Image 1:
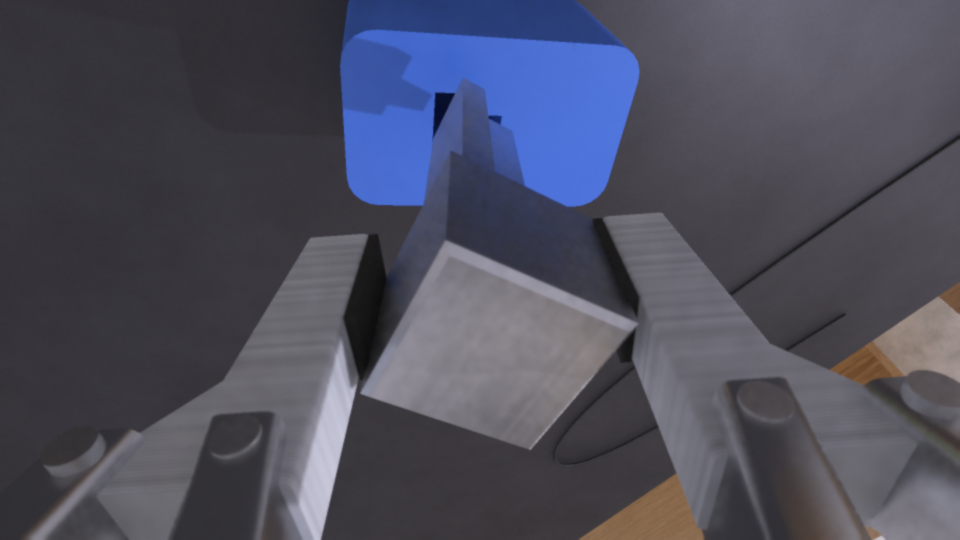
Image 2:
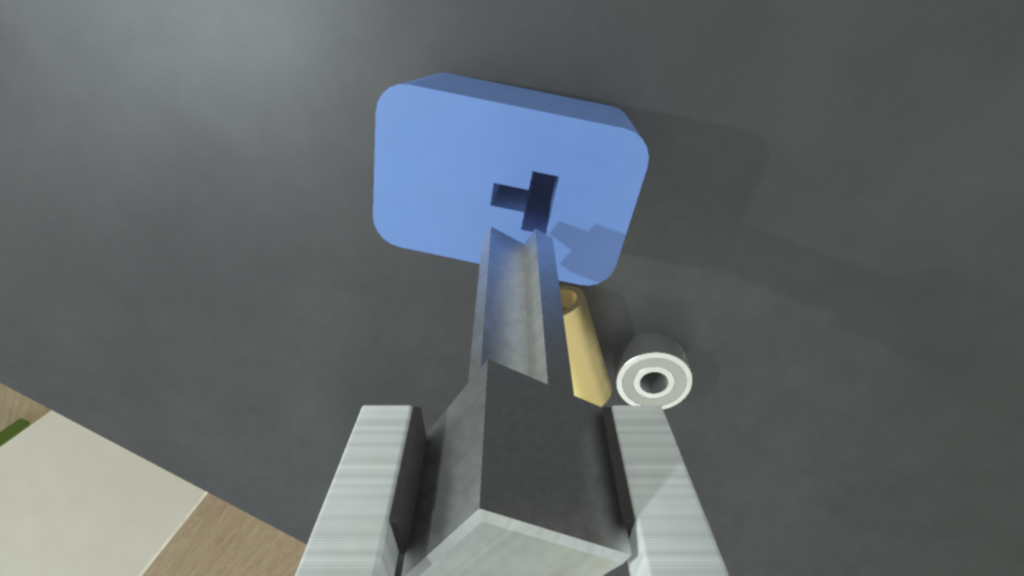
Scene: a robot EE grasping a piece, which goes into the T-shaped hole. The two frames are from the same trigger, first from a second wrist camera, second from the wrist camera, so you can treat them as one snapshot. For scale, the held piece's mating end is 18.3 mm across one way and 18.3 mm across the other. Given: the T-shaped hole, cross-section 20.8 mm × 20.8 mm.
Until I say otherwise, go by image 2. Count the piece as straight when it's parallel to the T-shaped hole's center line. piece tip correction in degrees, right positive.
9

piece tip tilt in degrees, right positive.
-9

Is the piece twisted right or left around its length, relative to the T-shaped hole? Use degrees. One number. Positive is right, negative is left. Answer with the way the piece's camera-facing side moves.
22

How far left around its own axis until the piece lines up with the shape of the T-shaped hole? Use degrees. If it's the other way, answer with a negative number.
22

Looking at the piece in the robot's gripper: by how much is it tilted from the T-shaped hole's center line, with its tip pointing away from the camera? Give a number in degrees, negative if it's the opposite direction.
-6

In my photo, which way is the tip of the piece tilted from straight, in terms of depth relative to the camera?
Toward the camera

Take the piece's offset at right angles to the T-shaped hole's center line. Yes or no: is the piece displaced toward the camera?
No
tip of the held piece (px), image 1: x=478, y=124
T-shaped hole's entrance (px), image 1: x=467, y=126
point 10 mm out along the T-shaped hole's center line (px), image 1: x=471, y=142
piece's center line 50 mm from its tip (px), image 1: x=483, y=207
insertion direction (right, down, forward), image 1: [-0.15, -0.65, 0.75]
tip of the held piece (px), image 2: x=512, y=246
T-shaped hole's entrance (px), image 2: x=522, y=200
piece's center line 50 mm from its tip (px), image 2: x=512, y=363
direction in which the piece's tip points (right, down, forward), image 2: [0.00, -0.60, 0.80]
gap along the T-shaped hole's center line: 17.9 mm
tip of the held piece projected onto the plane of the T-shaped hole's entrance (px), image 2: x=517, y=225
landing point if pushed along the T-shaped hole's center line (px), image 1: x=469, y=97

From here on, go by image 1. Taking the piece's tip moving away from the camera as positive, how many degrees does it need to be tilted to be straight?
-10°

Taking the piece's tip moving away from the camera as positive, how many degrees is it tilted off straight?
10°

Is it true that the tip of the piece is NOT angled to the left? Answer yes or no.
yes

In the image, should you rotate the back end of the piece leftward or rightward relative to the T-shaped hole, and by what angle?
Rightward, 5°
